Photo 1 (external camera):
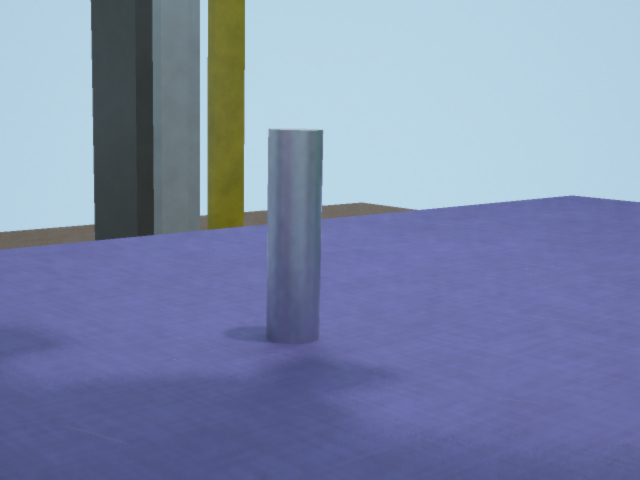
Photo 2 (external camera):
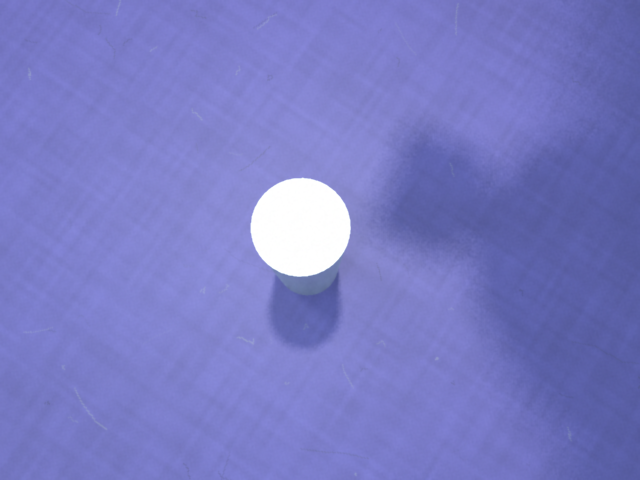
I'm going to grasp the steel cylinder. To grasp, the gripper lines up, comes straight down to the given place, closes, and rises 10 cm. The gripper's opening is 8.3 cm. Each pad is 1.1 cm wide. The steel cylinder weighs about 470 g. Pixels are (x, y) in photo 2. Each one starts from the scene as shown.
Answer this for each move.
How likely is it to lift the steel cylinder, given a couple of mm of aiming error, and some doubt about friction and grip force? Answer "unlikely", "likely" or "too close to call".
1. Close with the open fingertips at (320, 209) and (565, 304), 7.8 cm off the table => unlikely
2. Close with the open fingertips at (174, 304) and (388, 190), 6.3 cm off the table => likely
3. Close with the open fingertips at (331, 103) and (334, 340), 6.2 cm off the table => too close to call
